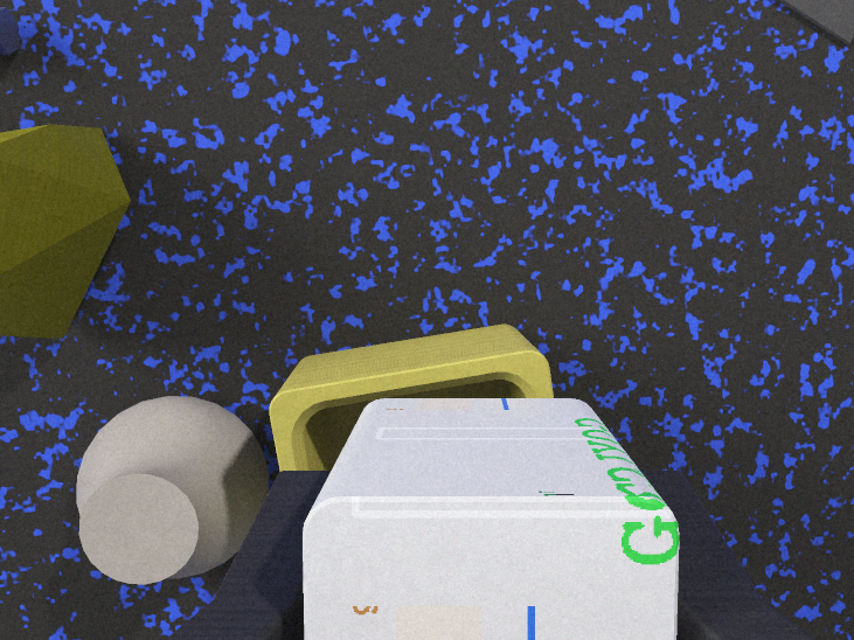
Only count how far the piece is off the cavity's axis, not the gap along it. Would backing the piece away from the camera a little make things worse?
No
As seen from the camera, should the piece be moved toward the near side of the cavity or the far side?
far
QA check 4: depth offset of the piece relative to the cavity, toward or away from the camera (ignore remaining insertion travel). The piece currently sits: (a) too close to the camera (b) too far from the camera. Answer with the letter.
a
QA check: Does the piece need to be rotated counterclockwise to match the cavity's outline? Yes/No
Yes
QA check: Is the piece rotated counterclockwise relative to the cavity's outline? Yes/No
No
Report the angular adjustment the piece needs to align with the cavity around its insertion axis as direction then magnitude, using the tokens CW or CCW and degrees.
CCW 8.7
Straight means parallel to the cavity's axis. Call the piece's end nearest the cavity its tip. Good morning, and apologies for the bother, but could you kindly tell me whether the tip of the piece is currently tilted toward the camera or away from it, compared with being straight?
Away
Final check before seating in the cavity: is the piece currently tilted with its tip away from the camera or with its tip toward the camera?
It is tilted with its tip 2.1° away from the camera.
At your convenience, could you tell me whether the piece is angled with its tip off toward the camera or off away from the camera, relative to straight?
Away
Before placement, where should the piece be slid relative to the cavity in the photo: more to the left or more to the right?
It should be slid more to the left.
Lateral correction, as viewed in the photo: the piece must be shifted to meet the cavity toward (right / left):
Left
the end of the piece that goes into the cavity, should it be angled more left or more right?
left
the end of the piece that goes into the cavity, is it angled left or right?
right
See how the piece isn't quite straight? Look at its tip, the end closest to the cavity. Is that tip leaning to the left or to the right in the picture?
Right
